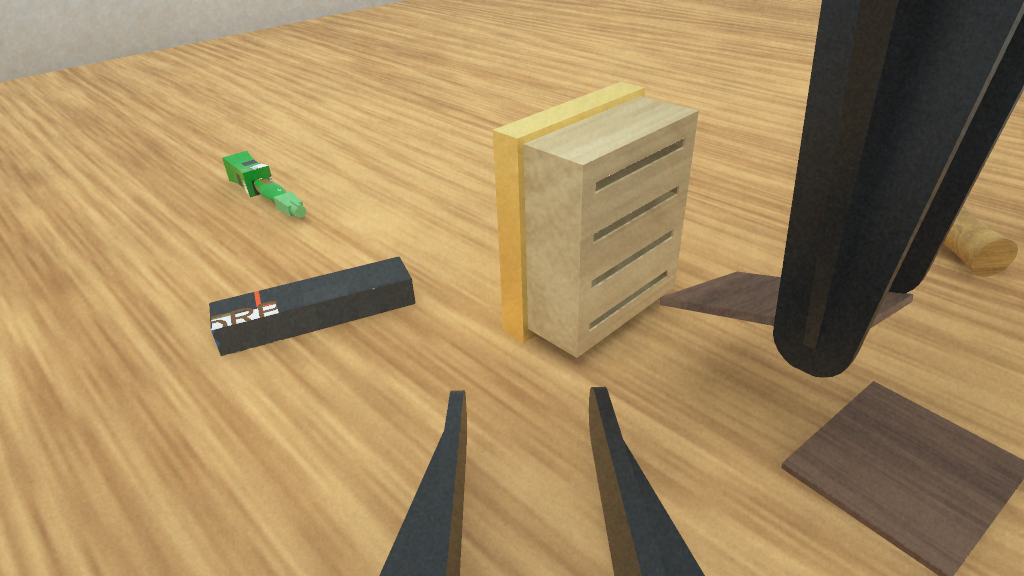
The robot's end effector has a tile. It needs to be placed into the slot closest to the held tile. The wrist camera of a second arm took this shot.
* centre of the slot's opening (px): (634, 257)
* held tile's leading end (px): (700, 286)
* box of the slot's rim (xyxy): [592, 230, 673, 288]
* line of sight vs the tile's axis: 61°
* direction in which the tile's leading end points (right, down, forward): [-0.68, -0.14, 0.72]
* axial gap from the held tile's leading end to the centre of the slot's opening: 26.9 mm
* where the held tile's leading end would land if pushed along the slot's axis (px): (630, 256)
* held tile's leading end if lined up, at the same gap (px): (704, 288)
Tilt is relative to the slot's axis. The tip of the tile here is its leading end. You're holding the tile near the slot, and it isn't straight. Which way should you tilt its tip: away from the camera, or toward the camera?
toward
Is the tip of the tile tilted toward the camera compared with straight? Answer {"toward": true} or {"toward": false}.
{"toward": false}
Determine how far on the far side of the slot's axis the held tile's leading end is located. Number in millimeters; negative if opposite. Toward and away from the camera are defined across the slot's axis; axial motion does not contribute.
-3.2
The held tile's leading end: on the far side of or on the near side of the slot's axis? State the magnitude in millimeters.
3.2 mm to the near side
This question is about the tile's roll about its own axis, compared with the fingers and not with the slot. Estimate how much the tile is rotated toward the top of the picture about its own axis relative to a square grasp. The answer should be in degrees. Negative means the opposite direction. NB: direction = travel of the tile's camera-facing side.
+15
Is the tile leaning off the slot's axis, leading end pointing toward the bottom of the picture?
yes
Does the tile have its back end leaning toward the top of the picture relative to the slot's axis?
yes
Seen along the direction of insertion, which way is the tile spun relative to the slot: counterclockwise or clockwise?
It's spun clockwise.
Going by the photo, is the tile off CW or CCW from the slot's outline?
It's off 15° CW.
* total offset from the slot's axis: 3.2 mm
